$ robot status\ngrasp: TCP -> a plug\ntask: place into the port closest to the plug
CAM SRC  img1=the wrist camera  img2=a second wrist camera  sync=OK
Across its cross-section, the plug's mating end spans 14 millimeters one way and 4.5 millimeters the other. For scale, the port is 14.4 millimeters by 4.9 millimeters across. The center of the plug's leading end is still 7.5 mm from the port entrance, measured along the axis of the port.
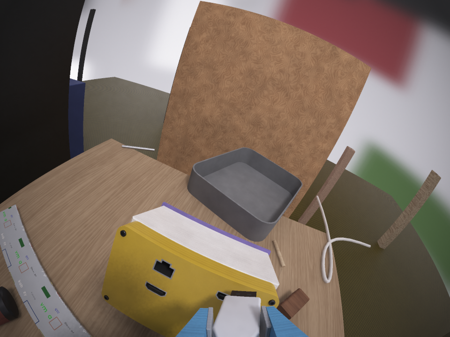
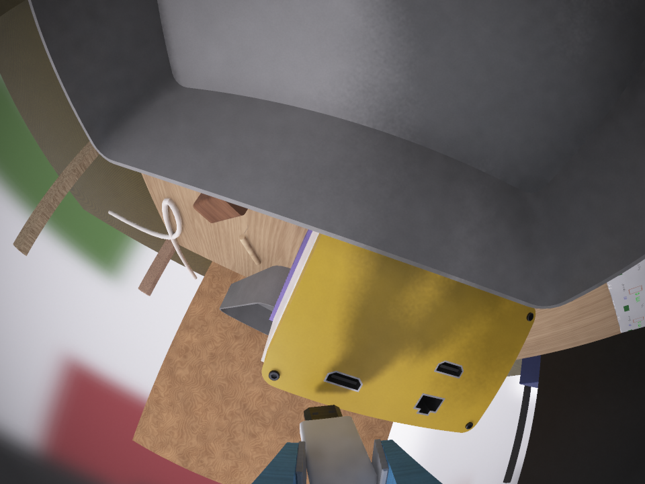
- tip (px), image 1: (244, 294)
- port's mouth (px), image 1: (227, 298)
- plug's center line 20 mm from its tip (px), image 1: (240, 312)
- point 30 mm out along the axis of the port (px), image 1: (223, 330)
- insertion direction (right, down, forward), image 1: [0.07, 0.05, 1.00]
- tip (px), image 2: (321, 409)
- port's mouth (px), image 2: (344, 380)
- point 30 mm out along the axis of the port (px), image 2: (358, 427)
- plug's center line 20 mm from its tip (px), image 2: (332, 446)
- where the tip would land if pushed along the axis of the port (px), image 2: (320, 399)
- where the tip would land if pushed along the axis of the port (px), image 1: (243, 287)
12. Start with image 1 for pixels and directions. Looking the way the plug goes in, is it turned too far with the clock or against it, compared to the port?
Against it
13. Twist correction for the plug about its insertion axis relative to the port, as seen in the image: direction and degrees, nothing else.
clockwise 24°
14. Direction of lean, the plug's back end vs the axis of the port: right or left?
left
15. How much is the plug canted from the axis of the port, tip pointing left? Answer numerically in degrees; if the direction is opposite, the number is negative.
-6
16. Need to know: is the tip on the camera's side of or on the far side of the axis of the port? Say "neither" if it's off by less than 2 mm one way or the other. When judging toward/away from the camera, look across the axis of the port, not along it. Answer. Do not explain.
camera's side
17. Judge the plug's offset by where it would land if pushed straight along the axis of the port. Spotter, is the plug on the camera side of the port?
Yes
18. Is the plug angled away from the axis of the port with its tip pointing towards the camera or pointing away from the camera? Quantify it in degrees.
5° away
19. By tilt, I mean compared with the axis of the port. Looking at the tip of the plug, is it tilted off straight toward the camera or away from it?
Away
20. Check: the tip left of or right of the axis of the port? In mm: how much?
10 mm right
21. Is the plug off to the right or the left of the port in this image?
The right
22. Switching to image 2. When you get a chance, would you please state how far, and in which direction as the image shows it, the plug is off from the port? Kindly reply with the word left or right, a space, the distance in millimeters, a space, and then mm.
left 11 mm
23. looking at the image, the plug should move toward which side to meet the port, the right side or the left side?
the right side
